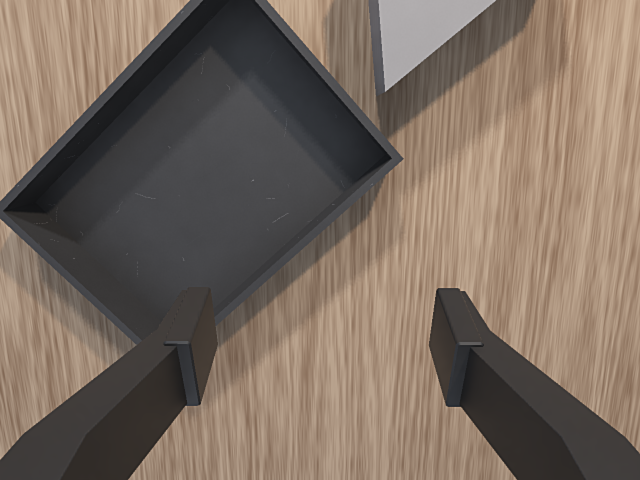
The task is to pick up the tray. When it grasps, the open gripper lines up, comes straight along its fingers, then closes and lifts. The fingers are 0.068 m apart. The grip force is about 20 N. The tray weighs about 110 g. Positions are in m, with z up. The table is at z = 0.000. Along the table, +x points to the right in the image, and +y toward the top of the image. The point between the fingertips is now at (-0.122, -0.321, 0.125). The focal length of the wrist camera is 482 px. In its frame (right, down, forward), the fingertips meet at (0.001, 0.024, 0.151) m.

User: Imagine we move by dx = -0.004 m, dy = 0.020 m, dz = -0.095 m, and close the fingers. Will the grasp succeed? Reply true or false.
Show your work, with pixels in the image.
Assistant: Open fingertips: (246, 204) and (383, 204)
Their height above the table: 0.030 m
Way in: clear.
The fingers overlap it by 0.004 m from their tips.
They meet a corner or a slope.
That's too steep for friction to hold.
Answer: false
